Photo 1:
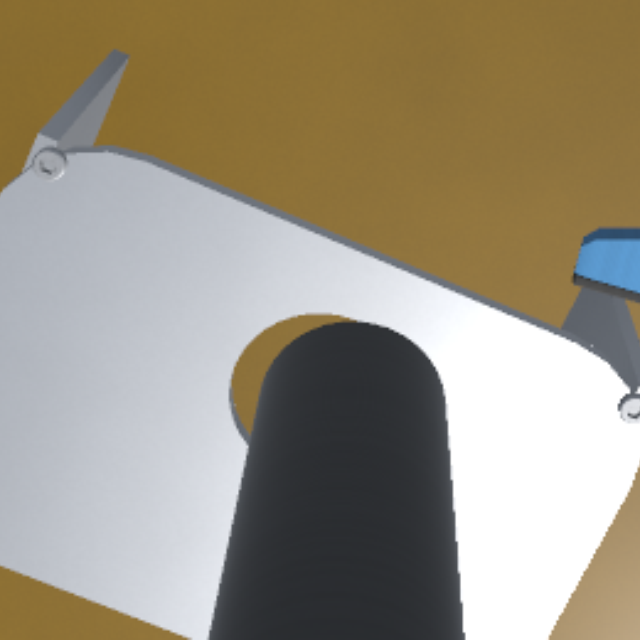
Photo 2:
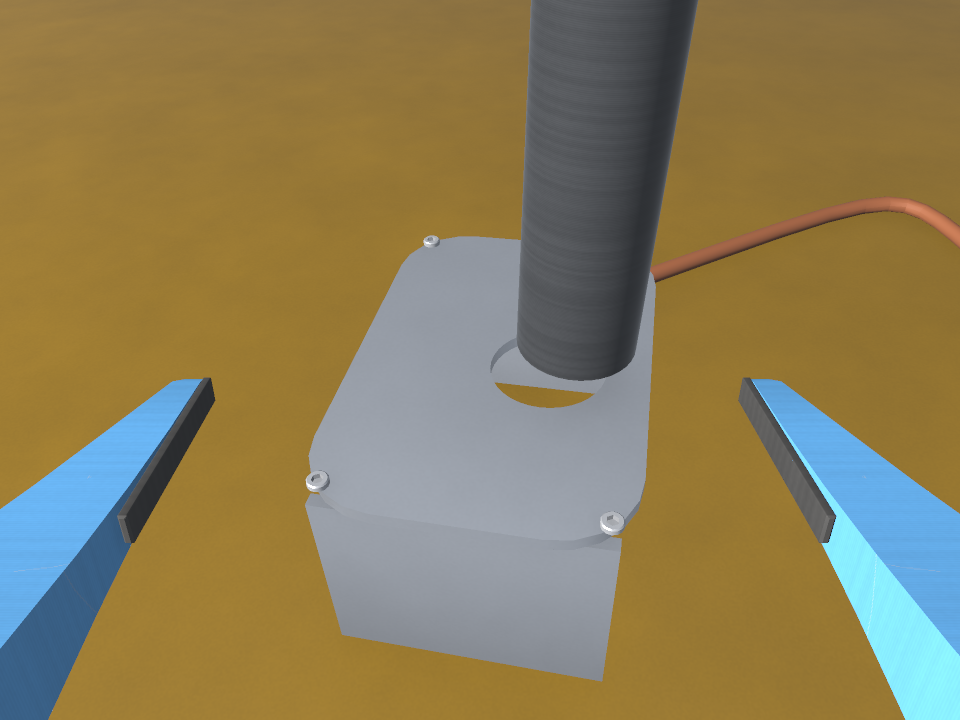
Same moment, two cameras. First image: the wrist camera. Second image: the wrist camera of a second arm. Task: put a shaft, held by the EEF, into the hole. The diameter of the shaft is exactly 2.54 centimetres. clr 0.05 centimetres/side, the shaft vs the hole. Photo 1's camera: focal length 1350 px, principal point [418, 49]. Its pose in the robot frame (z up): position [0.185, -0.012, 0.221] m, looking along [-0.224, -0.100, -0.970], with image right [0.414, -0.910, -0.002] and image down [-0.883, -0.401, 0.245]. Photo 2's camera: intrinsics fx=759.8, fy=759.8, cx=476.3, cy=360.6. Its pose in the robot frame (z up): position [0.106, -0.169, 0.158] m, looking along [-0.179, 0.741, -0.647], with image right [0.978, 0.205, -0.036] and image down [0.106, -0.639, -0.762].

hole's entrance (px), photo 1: [320, 397]
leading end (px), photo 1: [352, 408]
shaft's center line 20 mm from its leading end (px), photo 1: [347, 487]
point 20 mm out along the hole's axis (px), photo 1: [309, 474]
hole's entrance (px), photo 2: [548, 367]
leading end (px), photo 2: [576, 340]
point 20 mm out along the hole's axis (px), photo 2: [550, 295]
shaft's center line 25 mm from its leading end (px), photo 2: [587, 240]
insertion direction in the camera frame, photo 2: [0.04, 0.76, 0.65]
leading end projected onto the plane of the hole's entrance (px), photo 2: [573, 379]
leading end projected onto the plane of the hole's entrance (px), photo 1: [356, 370]
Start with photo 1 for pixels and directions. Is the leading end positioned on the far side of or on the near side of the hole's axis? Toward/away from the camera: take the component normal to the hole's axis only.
near side
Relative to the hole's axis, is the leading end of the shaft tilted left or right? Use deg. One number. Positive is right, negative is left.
-0.9
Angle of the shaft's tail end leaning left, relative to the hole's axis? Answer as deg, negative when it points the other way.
-0.9
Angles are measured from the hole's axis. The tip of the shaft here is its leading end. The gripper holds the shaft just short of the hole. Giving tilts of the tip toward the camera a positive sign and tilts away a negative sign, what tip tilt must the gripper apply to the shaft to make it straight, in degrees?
+1.9°
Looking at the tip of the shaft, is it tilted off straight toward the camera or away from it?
Away
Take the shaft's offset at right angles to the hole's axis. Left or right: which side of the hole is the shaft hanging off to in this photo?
right
